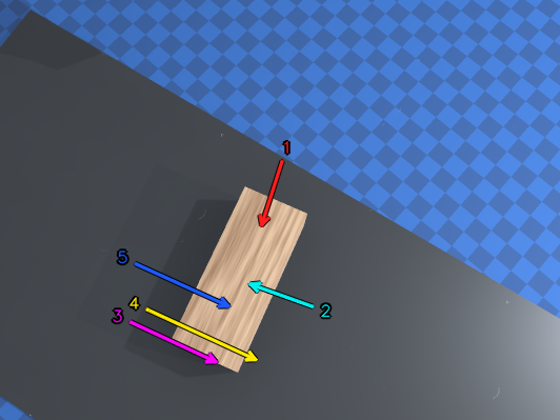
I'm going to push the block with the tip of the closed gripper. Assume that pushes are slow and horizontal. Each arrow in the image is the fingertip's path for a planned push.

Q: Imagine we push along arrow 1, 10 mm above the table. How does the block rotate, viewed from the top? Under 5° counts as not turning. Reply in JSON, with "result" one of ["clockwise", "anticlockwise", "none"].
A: {"result": "none"}
